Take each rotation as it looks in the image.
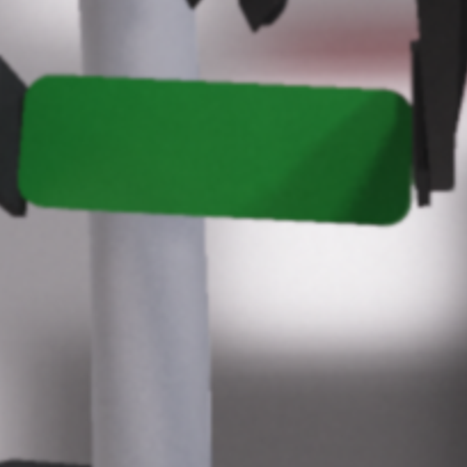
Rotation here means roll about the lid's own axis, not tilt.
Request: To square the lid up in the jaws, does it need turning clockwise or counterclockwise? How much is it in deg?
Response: Counterclockwise, 5°

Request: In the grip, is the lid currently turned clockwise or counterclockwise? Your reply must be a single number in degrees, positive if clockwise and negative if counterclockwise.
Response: 5
